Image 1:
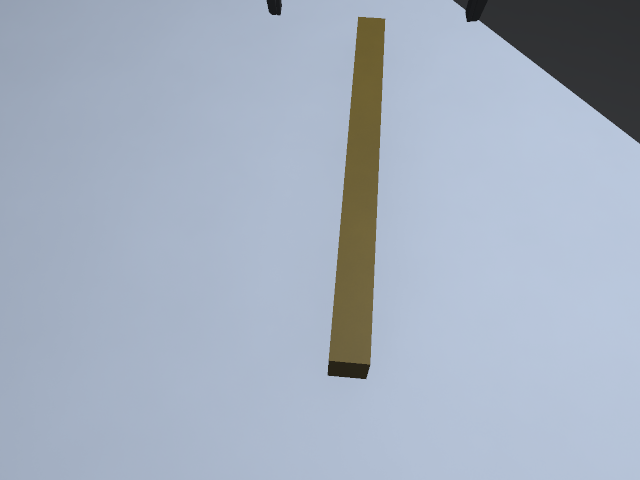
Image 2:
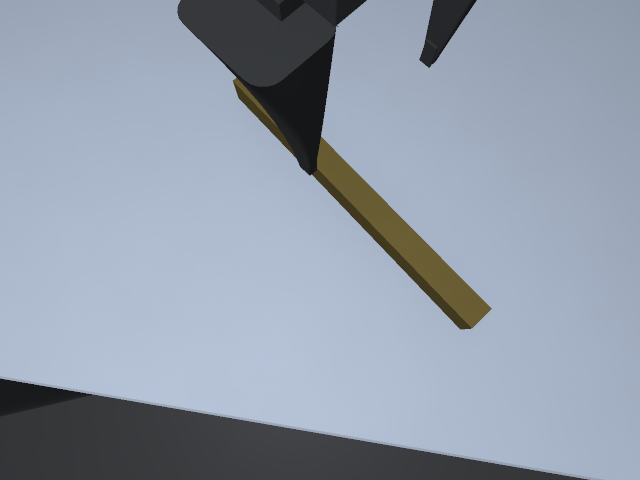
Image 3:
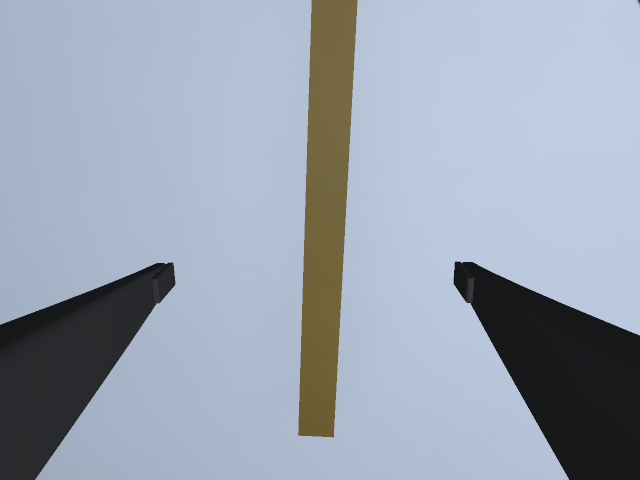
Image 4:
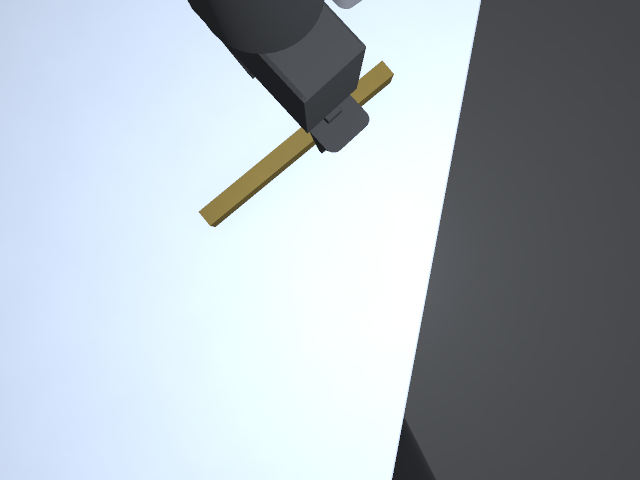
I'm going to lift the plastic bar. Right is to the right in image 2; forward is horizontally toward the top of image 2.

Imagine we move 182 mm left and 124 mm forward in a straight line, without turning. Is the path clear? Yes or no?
Yes
